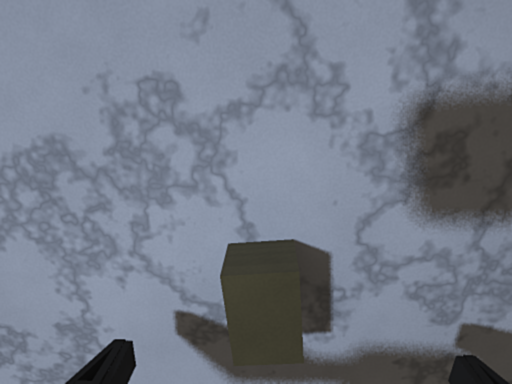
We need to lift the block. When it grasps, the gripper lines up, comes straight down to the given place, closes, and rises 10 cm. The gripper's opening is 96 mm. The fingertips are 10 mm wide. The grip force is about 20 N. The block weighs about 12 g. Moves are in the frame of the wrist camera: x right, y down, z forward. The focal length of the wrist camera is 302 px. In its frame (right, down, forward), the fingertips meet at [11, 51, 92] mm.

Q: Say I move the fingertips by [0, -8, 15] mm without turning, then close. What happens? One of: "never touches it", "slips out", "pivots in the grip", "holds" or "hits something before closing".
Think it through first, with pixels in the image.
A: Open fingertips: [152, 307] and [425, 319]
Their height above the table: 2 mm
Way in: clear.
The fingers overlap it by 16 mm from their tips.
Width at the pads: 23 mm
Once gripped, the pads press on it about 5° from head-on.
Weight: about 12 g
Center of mass: [264, 300], 11 mm horizontally from the middle of where it's gripped
The pads can hold that.
Answer: holds
